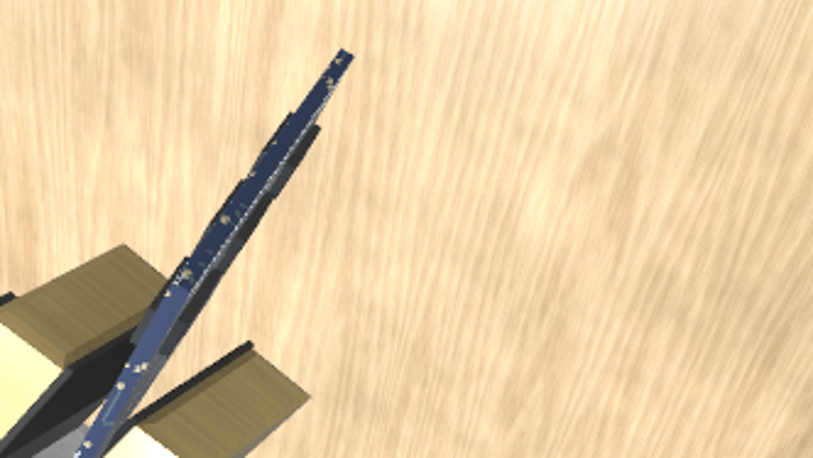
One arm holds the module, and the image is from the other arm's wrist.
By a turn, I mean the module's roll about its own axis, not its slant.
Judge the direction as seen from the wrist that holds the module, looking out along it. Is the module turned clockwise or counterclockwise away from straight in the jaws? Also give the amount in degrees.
Clockwise, 18.4 degrees
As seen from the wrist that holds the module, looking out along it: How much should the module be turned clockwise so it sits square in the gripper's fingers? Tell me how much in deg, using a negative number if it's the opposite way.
-18.4
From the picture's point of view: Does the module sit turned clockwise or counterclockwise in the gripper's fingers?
Counterclockwise
